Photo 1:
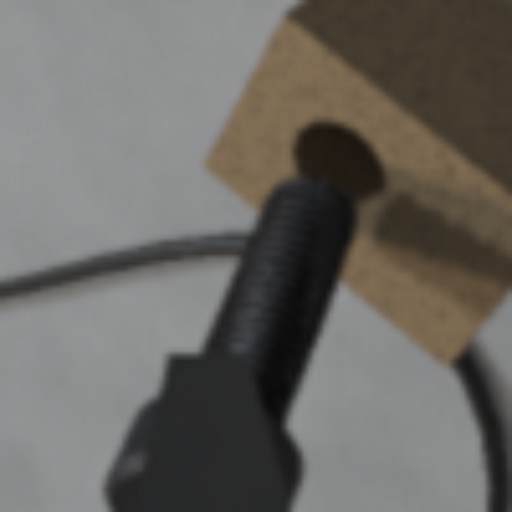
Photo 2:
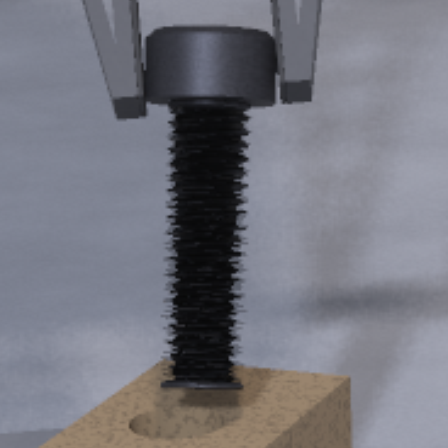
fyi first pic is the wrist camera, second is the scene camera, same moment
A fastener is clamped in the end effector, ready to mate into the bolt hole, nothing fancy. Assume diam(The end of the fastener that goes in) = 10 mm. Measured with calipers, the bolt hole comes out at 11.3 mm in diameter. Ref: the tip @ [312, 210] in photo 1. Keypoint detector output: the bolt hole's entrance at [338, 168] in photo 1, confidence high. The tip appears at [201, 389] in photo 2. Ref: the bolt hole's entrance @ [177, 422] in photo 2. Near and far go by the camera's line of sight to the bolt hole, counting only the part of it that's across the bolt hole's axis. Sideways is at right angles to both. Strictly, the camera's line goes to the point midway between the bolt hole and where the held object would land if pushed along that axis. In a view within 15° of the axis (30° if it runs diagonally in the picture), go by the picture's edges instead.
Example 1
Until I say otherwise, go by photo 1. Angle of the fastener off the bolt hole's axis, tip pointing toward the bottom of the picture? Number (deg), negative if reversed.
-18

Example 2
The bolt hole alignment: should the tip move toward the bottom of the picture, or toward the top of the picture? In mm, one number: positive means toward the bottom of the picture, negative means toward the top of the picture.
-1.4

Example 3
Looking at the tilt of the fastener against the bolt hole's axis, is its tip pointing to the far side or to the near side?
Far side

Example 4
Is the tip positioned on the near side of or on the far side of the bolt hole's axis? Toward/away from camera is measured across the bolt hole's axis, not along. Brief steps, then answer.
Photo 1: tip at [312, 210], bolt hole at [338, 168]
Photo 2: tip at [201, 389], bolt hole at [177, 422]
Let g be the gap along the axis, d the offset away from photo 1's camera, and s the offset downward in photo 1
s ≈ 1.4 mm
In photo 1 it looks 4.8 mm out along the axis: 0.71 g + 0.7 d = 4.8
In photo 2 it looks 3.7 mm out along the axis: 0.94 g - 0.19 d + 0.27 s = 3.7
Solving: g = 4.1 mm, d = 2.7 mm
Answer: Far side
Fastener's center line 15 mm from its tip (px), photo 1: [274, 309]
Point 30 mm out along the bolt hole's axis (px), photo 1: [160, 327]
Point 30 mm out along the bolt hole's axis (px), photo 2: [165, 173]
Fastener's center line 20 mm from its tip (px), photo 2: [206, 217]
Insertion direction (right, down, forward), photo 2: [0.03, 0.98, 0.22]
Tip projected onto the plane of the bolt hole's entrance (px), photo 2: [203, 422]
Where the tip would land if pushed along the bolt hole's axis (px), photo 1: [334, 190]
